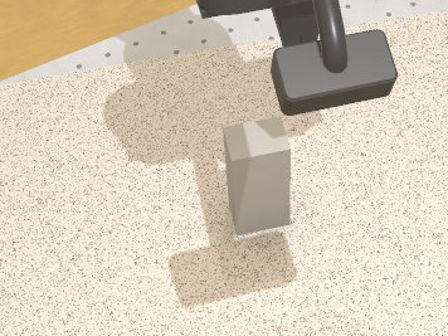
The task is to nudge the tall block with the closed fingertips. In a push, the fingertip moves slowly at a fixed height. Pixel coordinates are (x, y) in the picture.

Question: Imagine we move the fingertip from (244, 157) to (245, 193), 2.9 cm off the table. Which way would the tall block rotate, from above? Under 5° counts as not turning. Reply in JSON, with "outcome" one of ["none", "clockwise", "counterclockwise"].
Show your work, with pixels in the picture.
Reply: In the picture, it goes mostly down.
The center of mass is at (257, 178). Projected to the push's height, it's at (258, 195).
The push's line passes left of the center of mass.
Pushing down, left of the center of mass, turns it counterclockwise.
Answer: {"outcome": "counterclockwise"}
